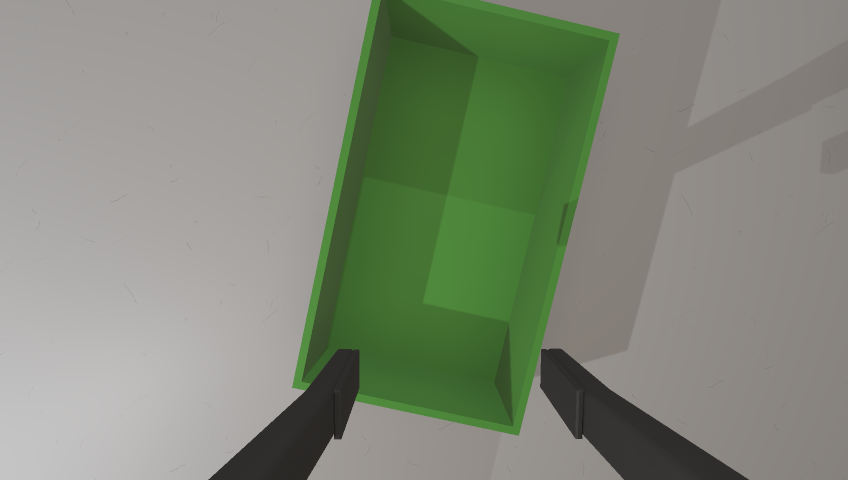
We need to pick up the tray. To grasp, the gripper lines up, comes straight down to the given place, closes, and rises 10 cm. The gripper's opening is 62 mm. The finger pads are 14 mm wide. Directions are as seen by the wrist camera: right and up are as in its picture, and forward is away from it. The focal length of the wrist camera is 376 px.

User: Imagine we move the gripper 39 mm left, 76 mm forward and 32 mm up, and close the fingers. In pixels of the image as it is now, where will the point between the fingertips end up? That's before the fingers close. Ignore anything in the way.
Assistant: [368, 261]

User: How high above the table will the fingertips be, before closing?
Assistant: 30 mm

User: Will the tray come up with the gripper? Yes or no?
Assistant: Yes
